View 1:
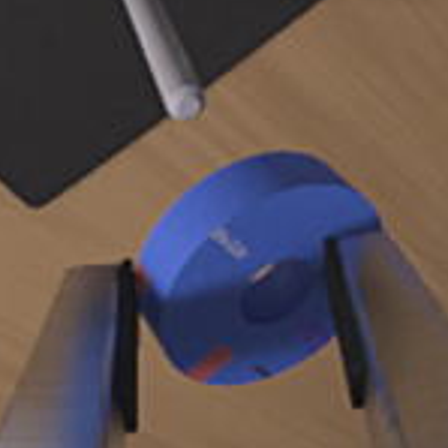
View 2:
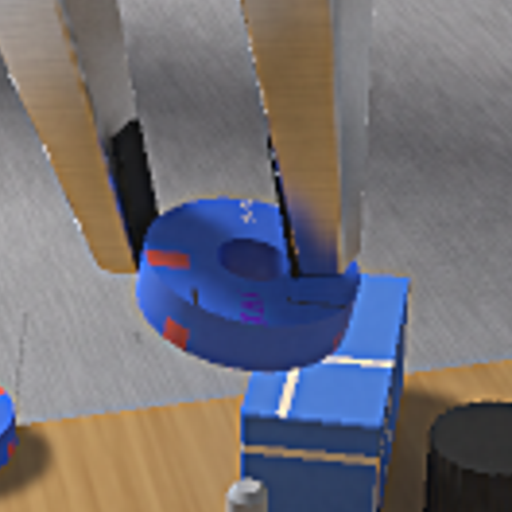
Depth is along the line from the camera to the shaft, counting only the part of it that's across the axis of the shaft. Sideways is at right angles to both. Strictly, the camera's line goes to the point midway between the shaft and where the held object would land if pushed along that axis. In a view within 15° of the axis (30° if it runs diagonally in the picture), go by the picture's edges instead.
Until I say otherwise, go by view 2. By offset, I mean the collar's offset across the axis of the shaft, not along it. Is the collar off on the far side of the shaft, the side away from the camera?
No

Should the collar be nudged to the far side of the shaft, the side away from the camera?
Yes

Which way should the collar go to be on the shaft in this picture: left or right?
right

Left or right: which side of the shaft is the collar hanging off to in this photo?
left

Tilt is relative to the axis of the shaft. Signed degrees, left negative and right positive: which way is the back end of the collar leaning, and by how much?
+11°

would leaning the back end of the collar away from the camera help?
yes
